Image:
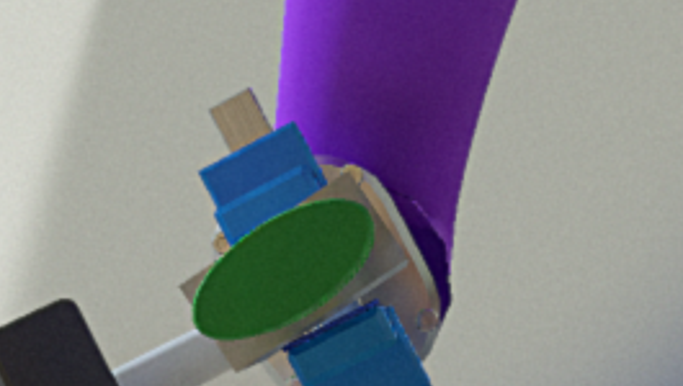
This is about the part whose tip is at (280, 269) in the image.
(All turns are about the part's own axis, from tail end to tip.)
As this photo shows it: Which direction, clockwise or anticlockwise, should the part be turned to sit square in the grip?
clockwise
